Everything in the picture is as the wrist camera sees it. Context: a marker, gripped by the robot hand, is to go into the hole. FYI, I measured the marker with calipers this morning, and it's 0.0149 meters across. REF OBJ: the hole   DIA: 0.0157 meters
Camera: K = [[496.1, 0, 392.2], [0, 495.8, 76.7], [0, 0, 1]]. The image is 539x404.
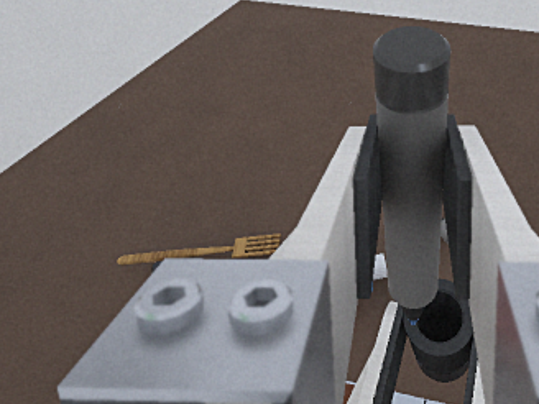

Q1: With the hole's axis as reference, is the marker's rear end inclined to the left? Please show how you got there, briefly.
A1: Leading end at (413, 323)
50 mm back along its center line: (412, 234)
If it were straight, that would be at (398, 272)
The difference has a component of 14.4 px to the right
At about 3.83 px/mm, that's 14.4 / 3.83 = 3.8 mm
Its rear end leans asin(3.8 / 50) = 4° that way, so its leading end points to the left
=> no
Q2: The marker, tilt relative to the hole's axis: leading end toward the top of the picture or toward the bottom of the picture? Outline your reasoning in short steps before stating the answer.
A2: Leading end at (413, 323)
50 mm back along its center line: (412, 234)
If it were straight, that would be at (398, 272)
The difference has a component of 39.3 px toward the top of the picture
At about 3.83 px/mm, that's 39.3 / 3.83 = 10.3 mm
Its rear end leans asin(10.3 / 50) = 12° that way, so its leading end points toward the bottom of the picture
=> down
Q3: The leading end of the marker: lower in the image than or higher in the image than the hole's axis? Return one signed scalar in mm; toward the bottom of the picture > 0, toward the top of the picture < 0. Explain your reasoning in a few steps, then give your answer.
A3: Leading end at (413, 323), hole at (438, 315)
Gap along the axis ≈ 0.3 mm
Pushed straight in, it lands at (413, 323)
Its miss has a component of 7.1 px toward the bottom of the picture
Scale that way ≈ 3.27 px/mm
Offset = 7.1 / 3.27 = 2.2 mm
=> +2.2
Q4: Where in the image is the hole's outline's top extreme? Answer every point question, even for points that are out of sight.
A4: (437, 290)
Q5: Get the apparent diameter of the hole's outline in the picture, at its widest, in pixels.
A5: 51
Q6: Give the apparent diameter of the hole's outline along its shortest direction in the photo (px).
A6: 47
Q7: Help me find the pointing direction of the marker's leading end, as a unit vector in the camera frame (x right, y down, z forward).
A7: [0.03, 0.78, 0.62]
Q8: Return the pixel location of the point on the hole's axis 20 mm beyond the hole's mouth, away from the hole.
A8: (436, 297)
